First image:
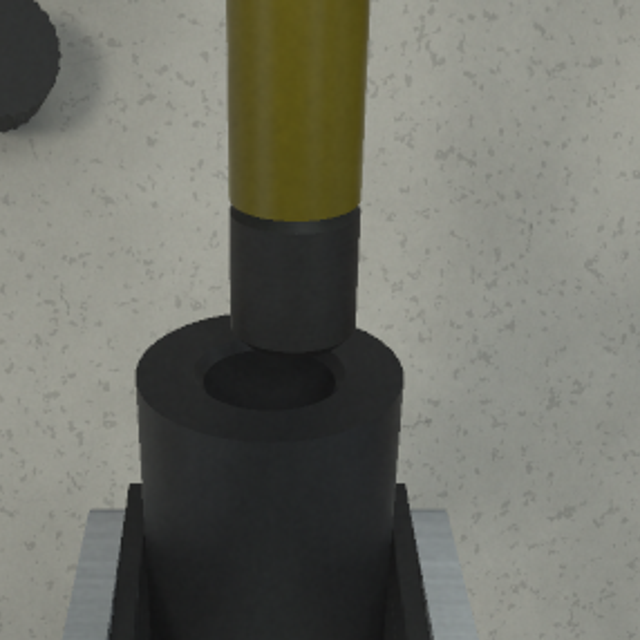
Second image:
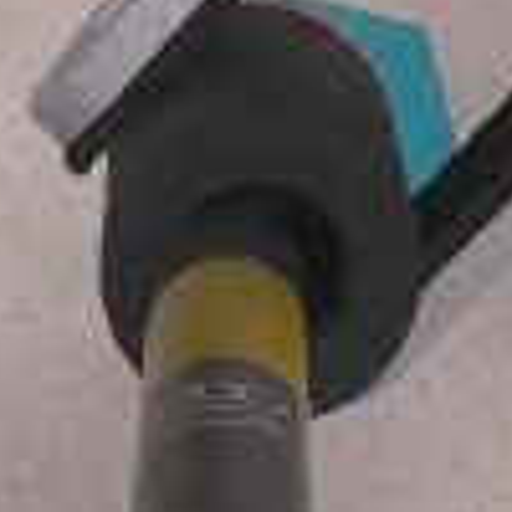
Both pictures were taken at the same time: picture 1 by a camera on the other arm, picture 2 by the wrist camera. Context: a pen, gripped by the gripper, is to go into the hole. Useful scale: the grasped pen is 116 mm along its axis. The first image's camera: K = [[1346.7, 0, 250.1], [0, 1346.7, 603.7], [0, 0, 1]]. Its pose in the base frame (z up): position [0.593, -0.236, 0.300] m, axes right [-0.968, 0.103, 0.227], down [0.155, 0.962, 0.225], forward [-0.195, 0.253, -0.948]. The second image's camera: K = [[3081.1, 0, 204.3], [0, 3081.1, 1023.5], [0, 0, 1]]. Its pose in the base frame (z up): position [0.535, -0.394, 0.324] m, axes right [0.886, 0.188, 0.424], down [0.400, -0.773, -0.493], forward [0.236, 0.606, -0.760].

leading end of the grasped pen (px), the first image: [292, 335]
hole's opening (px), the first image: [269, 371]
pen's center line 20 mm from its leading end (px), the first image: [296, 84]
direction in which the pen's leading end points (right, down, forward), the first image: [0.00, 0.80, 0.59]
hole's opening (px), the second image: [261, 272]
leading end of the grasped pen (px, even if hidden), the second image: [228, 279]
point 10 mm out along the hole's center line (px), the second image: [264, 316]
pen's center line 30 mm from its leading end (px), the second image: [223, 440]
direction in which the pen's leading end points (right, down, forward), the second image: [0.02, -0.52, 0.85]
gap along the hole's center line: 3 mm
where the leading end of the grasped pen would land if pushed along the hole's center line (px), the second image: [227, 268]
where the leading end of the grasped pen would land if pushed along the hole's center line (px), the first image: [292, 364]
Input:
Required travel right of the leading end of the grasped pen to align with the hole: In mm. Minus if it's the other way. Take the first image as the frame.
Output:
-2
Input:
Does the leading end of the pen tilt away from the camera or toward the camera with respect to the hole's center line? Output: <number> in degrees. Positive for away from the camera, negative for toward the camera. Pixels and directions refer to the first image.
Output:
-2.0
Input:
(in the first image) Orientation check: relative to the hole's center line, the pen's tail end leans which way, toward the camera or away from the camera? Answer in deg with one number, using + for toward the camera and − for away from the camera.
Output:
-2.0
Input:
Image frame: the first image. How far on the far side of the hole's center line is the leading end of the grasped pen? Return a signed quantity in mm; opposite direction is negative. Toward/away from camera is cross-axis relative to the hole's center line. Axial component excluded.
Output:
1
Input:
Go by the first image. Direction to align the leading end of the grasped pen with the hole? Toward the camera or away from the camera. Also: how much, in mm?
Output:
toward, 1 mm
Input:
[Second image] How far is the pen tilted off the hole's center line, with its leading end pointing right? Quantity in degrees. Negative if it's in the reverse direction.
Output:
1.3
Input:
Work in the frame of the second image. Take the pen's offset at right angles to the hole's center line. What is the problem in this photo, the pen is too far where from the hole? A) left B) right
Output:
A
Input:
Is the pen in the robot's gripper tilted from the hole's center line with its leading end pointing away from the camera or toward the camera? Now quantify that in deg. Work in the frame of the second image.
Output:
toward, 1.6°
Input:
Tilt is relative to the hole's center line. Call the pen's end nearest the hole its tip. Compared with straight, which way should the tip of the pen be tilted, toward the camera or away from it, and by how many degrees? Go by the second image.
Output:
Away from the camera, 1.6°
